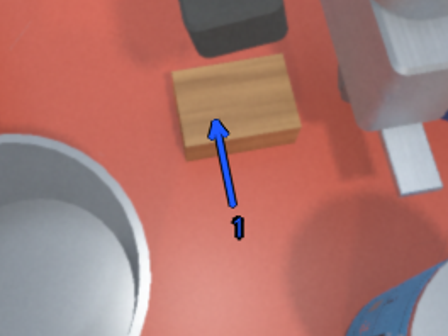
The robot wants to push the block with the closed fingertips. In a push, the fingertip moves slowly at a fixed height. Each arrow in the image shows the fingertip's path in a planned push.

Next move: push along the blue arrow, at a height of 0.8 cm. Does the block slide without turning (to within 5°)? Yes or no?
No
